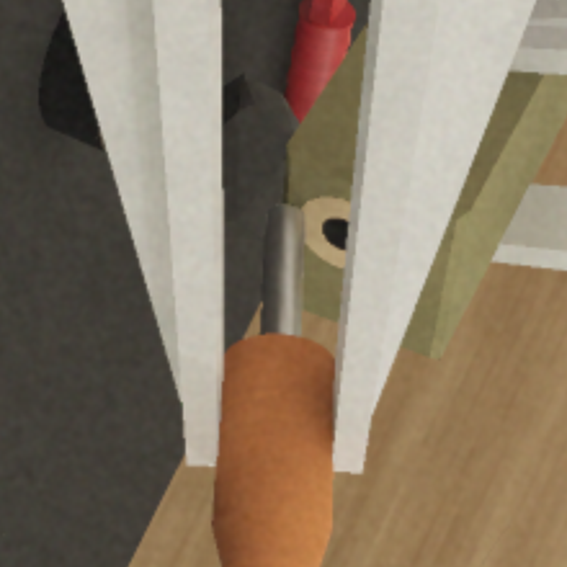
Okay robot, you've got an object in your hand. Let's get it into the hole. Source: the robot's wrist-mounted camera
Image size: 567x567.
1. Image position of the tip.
x=285, y=212
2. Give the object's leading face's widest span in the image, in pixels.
28 px
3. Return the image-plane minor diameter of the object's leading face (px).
17 px
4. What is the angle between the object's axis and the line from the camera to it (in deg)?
53 deg
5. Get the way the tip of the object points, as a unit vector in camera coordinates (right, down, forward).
[0.05, -0.87, 0.49]
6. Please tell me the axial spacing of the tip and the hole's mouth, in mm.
1 mm
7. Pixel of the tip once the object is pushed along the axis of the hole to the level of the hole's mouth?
x=288, y=207
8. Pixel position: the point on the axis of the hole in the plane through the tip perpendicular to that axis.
x=339, y=238
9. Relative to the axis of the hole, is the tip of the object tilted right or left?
Left
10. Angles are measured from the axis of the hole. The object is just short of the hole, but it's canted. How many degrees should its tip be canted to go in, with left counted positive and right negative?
-24°
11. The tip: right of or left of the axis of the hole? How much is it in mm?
Left, 6 mm
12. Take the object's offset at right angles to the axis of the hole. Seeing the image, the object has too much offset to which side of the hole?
The left
